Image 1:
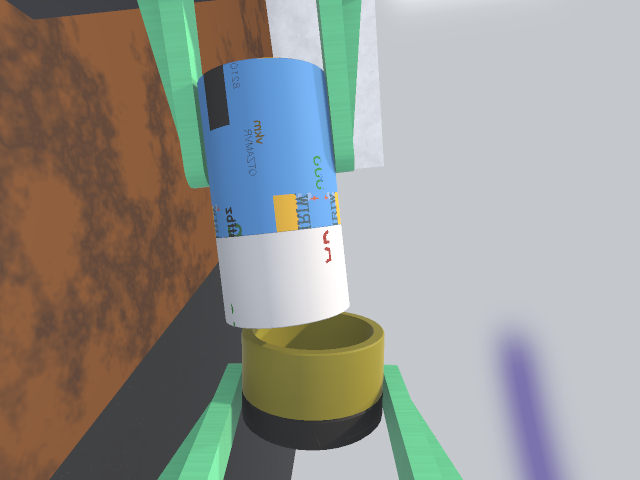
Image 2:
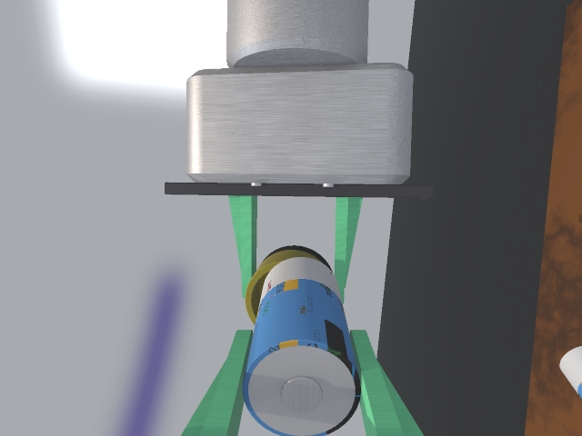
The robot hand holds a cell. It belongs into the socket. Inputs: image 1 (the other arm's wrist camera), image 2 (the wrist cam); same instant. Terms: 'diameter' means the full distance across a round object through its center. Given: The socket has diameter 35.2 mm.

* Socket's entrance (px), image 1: (313, 327)
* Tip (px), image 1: (288, 312)
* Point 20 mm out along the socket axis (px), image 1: (314, 260)
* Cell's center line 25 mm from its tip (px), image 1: (278, 219)
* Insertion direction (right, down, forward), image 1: [-0.01, 0.99, 0.10]
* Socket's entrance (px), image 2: (288, 303)
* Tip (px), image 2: (300, 292)
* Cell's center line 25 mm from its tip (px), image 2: (301, 323)
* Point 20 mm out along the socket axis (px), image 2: (280, 324)
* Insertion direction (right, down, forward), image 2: [0.14, -0.21, 0.97]
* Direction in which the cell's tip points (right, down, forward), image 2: [0.02, -0.27, 0.96]
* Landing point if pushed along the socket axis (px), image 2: (302, 285)
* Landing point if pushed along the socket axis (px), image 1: (288, 338)
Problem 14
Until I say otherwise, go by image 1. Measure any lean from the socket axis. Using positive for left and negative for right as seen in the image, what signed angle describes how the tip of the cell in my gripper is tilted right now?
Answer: -7°
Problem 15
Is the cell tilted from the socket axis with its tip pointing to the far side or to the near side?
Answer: Near side
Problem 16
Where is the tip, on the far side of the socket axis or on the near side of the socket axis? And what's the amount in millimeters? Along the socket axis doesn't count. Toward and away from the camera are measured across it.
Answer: Near side, 8.9 mm
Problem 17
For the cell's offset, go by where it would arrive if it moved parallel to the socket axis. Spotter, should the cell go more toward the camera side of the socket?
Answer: No
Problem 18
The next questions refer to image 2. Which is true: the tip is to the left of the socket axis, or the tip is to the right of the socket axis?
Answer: Right
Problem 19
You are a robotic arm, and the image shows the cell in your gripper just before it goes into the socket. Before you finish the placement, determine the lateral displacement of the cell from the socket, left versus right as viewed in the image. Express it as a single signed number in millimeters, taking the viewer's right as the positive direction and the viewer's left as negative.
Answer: +3.8 mm
